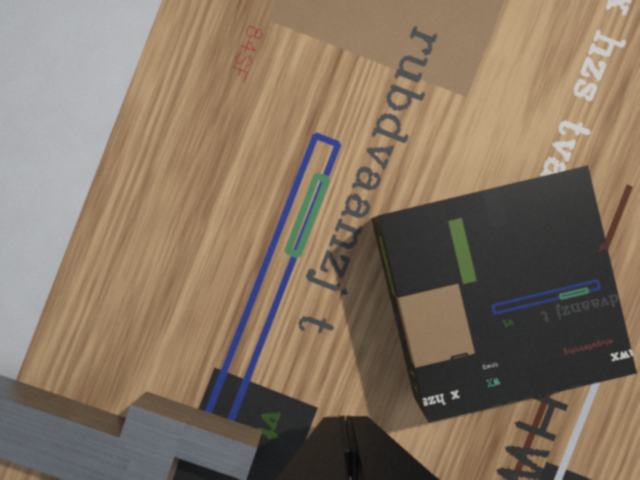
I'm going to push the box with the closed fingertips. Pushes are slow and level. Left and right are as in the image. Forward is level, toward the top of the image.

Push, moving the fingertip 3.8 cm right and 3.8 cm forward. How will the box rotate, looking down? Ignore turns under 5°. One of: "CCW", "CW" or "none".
none
